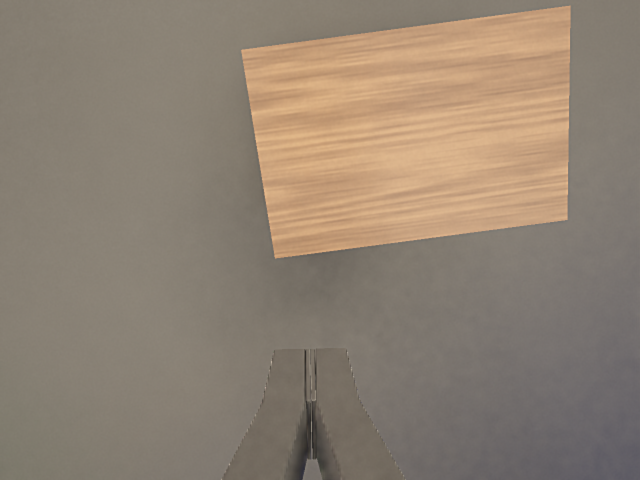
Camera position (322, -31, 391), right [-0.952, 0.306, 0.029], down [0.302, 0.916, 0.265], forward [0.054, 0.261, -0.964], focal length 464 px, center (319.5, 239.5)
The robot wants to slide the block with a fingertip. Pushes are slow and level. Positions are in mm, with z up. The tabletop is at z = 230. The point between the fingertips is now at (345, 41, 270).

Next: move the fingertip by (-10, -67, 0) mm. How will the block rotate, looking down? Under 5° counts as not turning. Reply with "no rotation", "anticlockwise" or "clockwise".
clockwise

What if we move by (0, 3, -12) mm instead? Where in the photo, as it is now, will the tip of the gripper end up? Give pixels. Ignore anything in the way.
(313, 365)
